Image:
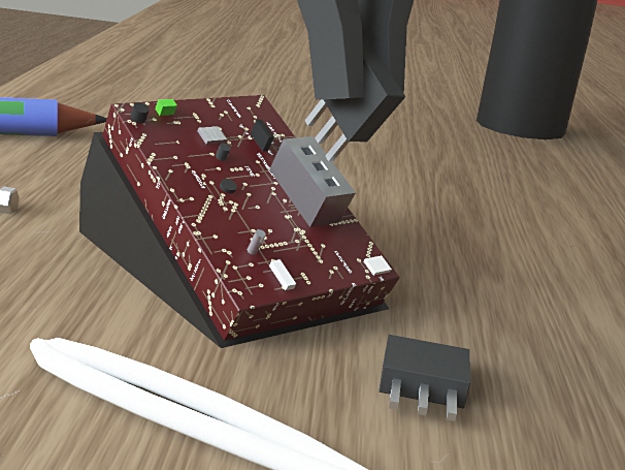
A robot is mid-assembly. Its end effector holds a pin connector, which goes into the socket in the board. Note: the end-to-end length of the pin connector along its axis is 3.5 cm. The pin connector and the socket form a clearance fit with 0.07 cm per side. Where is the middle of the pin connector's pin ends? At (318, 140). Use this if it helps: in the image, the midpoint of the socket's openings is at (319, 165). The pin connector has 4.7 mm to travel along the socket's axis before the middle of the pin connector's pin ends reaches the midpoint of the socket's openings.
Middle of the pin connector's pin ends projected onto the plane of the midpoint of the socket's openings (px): (313, 151)
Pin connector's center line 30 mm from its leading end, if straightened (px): (354, 69)

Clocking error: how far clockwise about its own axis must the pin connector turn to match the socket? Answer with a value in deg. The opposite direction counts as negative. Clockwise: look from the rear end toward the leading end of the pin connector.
0

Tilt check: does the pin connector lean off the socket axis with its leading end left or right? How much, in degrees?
Left, 10°

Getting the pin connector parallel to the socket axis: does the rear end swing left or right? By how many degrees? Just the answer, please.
Left, 10°
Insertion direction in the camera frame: [-0.32, 0.64, 0.70]
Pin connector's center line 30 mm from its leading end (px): (369, 78)

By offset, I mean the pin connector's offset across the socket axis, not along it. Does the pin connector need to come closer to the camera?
Yes.

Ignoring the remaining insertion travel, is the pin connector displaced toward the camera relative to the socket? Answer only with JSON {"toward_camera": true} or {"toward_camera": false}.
{"toward_camera": false}

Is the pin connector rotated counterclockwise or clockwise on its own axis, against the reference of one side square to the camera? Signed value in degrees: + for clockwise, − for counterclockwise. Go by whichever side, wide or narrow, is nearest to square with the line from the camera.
+35
